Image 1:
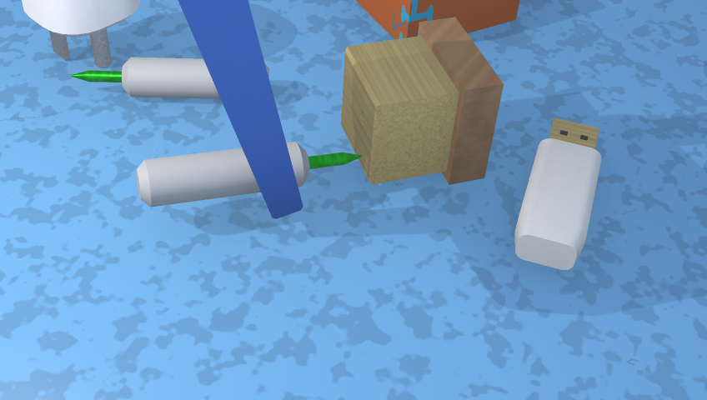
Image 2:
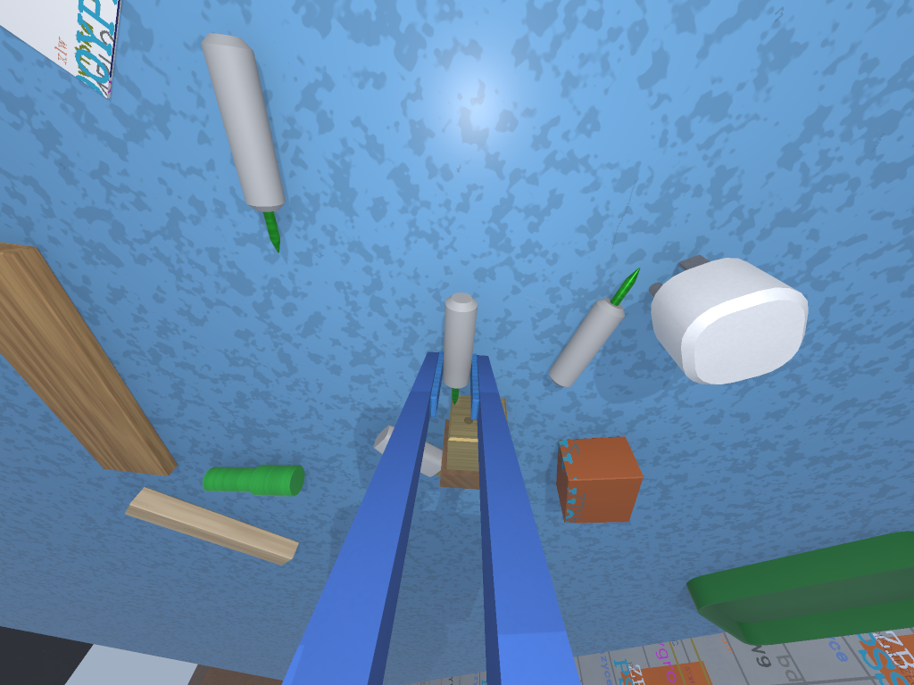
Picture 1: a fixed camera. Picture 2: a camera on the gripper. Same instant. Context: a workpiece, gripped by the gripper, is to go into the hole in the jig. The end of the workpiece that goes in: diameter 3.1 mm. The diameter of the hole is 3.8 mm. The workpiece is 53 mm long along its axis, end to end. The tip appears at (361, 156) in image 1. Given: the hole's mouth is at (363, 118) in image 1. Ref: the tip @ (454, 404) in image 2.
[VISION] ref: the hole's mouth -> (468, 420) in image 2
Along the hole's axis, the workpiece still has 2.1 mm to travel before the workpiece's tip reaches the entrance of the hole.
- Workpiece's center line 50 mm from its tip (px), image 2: (461, 305)
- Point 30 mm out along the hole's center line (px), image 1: (241, 138)
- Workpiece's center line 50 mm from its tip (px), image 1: (151, 182)
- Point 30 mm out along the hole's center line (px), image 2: (473, 365)
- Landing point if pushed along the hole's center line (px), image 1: (369, 154)
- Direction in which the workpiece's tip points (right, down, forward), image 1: [0.95, -0.13, 0.29]

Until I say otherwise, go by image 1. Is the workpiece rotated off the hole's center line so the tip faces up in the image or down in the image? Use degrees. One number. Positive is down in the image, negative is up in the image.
3

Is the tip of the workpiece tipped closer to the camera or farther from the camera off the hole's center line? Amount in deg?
Farther, 1°
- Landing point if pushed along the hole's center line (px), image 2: (454, 408)

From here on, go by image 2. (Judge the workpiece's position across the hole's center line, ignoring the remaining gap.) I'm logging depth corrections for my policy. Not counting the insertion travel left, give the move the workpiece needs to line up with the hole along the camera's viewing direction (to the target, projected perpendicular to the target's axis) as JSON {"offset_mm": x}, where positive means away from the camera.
{"offset_mm": -6.1}

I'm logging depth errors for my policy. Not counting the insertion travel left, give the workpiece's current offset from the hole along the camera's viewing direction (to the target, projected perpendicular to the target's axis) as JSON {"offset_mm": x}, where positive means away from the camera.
{"offset_mm": 6.1}

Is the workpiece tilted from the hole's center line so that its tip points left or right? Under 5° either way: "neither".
neither
